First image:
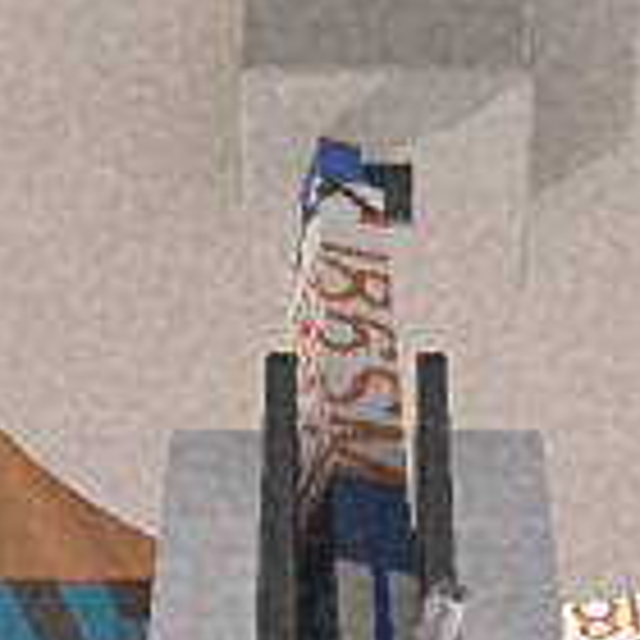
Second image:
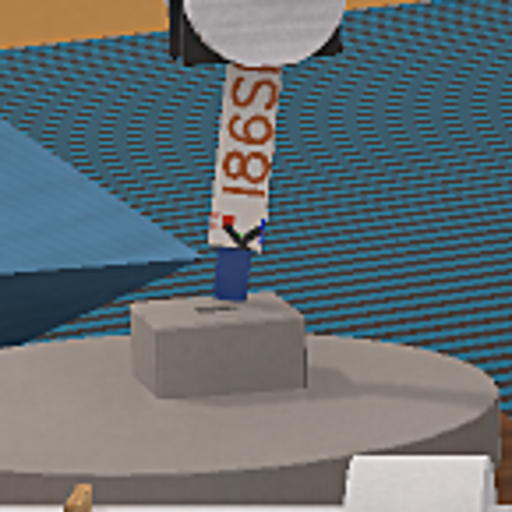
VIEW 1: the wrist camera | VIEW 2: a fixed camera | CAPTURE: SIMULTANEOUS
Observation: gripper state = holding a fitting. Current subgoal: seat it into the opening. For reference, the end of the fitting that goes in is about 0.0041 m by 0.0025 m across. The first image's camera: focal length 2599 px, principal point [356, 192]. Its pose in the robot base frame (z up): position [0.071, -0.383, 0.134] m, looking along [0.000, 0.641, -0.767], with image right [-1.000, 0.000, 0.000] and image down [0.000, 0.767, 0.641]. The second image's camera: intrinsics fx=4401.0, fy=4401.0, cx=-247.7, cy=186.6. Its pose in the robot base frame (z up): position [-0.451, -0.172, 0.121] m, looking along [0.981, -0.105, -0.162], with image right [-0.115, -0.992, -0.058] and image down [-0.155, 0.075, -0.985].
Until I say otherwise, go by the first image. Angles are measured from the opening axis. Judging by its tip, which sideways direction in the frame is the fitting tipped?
Left

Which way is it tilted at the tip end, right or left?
left

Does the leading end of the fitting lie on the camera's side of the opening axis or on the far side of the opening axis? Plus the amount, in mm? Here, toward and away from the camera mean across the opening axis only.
Camera's side, 2.5 mm

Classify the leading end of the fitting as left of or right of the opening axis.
Left

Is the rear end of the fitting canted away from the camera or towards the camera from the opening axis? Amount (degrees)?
Towards, 8°

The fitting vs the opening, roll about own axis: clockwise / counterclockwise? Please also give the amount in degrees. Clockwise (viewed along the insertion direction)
Clockwise, 16°

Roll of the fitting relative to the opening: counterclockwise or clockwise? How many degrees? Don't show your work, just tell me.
Clockwise, 16°

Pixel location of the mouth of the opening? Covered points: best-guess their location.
[386, 195]

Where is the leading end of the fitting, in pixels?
[330, 168]

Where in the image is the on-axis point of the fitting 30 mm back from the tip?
[348, 487]

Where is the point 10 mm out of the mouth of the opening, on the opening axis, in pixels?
[387, 309]

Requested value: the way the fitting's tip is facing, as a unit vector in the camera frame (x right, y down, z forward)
[-0.04, -0.53, 0.85]

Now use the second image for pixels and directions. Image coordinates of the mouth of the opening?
[216, 308]

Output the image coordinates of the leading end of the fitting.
[229, 298]

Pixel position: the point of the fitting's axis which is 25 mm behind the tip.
[251, 99]

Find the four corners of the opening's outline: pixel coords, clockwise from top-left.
[195, 307], [231, 305], [237, 309], [200, 312]

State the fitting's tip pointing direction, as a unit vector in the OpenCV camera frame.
[-0.08, 0.98, 0.18]

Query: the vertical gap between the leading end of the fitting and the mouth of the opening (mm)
0.4 mm

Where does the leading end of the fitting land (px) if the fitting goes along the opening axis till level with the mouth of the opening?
[229, 302]

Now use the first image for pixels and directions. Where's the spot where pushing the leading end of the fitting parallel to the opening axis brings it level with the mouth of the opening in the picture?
[330, 163]

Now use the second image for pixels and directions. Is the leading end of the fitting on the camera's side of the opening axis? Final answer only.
No

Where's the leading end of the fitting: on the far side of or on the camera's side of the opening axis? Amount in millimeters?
Far side, 3.8 mm
